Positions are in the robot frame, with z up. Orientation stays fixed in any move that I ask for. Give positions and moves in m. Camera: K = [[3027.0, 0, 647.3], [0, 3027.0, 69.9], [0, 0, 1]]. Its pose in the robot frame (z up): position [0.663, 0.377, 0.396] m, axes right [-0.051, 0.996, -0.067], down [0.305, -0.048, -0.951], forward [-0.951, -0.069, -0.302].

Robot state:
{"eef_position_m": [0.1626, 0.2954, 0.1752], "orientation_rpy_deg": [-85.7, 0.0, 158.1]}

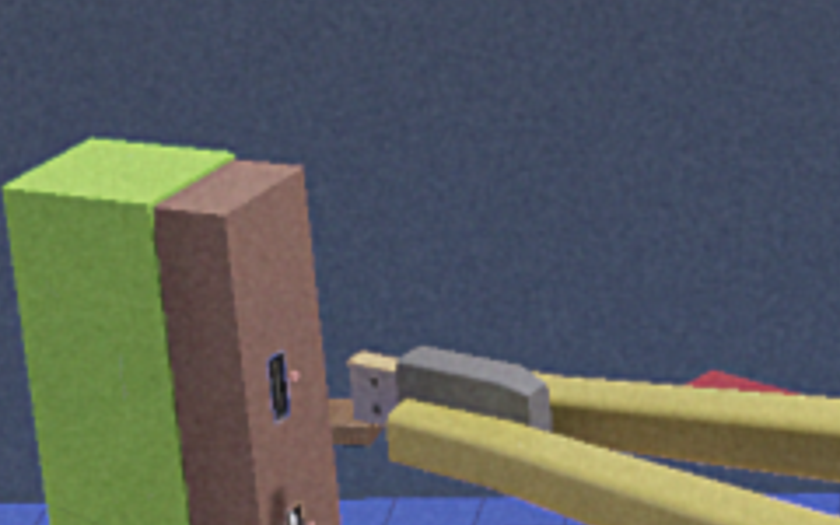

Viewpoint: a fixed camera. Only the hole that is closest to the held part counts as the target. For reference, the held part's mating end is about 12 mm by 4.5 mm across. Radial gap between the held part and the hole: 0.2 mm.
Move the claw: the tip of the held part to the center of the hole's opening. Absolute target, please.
[0.1569, 0.2795, 0.1731]
